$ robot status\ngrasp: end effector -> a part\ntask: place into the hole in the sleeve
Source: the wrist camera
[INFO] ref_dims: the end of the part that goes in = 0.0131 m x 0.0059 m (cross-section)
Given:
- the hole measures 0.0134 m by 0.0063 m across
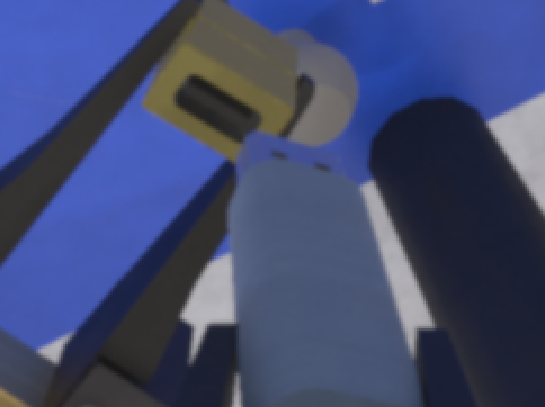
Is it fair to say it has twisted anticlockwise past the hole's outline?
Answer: Yes
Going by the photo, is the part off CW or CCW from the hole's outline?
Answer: It's off 13° CCW.
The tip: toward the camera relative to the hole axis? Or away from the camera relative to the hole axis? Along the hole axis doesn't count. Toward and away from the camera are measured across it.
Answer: Toward
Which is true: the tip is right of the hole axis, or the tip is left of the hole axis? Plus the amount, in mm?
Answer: Right, 11 mm
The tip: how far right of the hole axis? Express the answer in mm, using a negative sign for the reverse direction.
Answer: 11
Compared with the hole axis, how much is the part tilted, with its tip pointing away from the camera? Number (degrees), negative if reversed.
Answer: -1
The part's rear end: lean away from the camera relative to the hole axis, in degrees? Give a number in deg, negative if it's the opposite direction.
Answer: 1
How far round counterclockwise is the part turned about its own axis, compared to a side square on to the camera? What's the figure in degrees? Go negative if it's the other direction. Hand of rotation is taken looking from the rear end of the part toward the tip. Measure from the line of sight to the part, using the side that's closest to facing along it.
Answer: -30
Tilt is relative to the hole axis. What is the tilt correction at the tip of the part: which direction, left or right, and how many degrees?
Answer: Right, 8°
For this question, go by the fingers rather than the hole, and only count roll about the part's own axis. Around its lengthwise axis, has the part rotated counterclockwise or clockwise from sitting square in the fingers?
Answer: Clockwise
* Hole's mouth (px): (217,109)
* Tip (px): (288,161)
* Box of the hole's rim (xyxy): [168, 70, 266, 147]
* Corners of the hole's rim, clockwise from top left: (190,70), (266,116), (243,147), (168,102)
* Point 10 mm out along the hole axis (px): (209,141)
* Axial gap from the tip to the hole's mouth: 21 mm
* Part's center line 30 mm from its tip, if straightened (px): (274,316)
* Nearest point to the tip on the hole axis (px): (199,182)
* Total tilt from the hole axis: 8°
